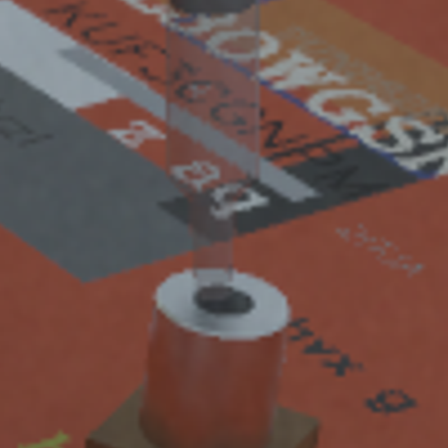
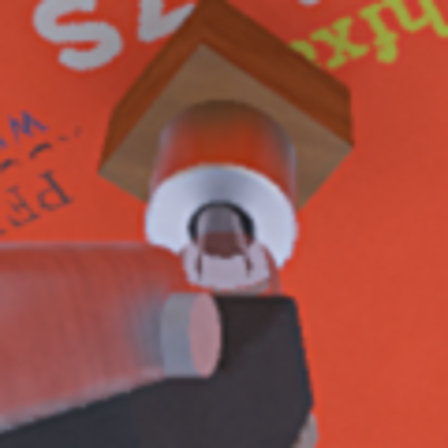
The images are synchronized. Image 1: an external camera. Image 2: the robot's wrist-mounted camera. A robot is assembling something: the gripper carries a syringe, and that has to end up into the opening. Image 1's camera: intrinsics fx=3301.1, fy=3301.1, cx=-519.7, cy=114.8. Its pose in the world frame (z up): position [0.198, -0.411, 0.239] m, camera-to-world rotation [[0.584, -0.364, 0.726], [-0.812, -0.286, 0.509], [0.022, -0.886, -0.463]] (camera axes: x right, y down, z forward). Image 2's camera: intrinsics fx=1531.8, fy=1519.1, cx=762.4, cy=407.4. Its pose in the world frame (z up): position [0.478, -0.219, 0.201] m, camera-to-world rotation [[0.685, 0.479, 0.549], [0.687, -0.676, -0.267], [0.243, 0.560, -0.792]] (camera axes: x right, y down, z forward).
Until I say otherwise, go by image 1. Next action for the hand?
Swing the syringe's back end 7° to the right and 3° toward the viewer, pivoting on its tip. Shift the syringe 1 mm to the right. Then guide it straight in.
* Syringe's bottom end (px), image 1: (212, 292)
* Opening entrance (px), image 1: (223, 300)
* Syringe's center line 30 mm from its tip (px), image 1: (212, 54)
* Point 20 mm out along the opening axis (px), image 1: (245, 149)
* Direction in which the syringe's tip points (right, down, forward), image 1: [0.09, 0.92, 0.39]
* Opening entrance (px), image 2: (221, 230)
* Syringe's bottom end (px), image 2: (219, 223)
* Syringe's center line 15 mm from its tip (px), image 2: (225, 277)
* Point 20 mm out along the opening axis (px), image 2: (214, 323)
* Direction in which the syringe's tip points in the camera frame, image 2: [-0.33, -0.46, 0.82]
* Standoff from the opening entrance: 1 mm
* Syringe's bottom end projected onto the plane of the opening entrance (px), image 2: (219, 218)
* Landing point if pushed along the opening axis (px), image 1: (211, 301)
